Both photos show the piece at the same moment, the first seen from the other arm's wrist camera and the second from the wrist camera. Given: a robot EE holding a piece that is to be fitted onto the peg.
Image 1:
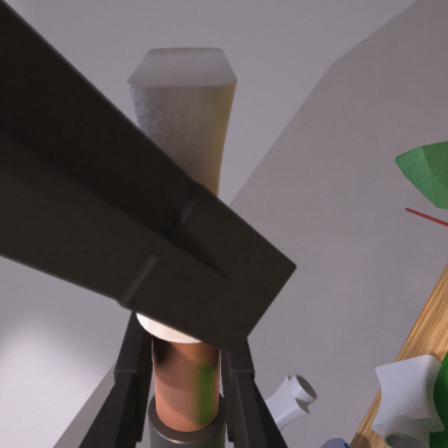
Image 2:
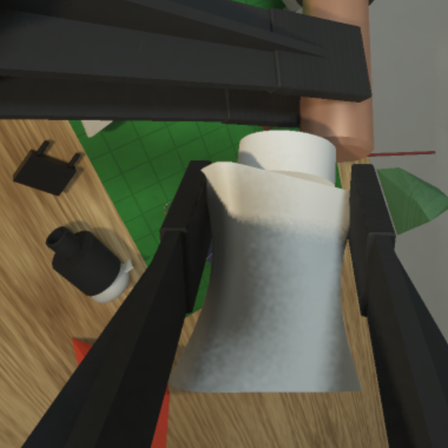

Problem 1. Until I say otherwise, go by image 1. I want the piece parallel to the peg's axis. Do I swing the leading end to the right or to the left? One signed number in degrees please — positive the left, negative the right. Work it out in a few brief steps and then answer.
Leading end at [188, 306]
50 mm back along its center line: [185, 141]
If it were straight, that would be at [187, 138]
The difference has a component of 1.9 px to the left
At about 4.2 px/mm, that's 1.9 / 4.2 = 0.5 mm
Its back end leans asin(0.5 / 50) = 1° that way, so its leading end points to the right
=> 1
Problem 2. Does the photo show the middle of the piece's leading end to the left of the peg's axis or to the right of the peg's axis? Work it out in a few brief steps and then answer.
Leading end at [188, 306], peg at [186, 275]
Gap along the axis ≈ 1.2 mm
Pushed straight on, it lands at [188, 309]
Its miss has a component of 2.6 px to the right
Scale that way ≈ 3.12 px/mm
Offset = 2.6 / 3.12 = 0.8 mm
=> Right
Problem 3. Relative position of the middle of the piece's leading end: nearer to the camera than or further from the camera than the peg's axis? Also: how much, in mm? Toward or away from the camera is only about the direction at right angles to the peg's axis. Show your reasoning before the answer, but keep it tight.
Image 1: leading end at [188, 306], peg at [186, 275]
Image 2: leading end at [287, 147], peg at [336, 153]
Let g be the gap along the axis, d the offset away from image 1's camera, and s the offset to the right in image 1
s ≈ 0.8 mm
In image 1 it looks -9.2 mm out along the axis: 0.85 g + 0.53 d = -9.2
In image 2 it looks -15.8 mm across the axis (right is positive): 0.8 d - 0.6 s = -15.8
Solving: g = 1.1 mm, d = -19.2 mm
=> 19.2 mm nearer
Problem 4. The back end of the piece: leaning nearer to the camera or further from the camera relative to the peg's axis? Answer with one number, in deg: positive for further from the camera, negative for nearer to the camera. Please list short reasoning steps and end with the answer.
Leading end at [188, 306]
50 mm back along its center line: [185, 141]
If it were straight, that would be at [187, 138]
The difference has a component of 2.7 px nearer to the camera
At about 1.06 px/mm, that's 2.7 / 1.06 = 2.5 mm
Its back end leans asin(2.5 / 50) = 3° that way, so its leading end points further from the camera
=> -3
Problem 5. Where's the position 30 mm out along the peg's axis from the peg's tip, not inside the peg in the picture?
[185, 192]
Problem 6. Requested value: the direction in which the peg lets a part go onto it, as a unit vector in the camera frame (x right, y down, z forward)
[0.00, 0.87, 0.49]
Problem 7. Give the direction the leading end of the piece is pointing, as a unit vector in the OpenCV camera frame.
[0.01, 0.85, 0.53]
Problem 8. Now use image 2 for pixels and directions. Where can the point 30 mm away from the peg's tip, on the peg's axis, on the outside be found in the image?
[337, 244]
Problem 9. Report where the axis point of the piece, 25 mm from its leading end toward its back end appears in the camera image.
[281, 225]
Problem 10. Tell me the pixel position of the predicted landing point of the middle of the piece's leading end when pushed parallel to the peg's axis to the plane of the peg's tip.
[287, 144]
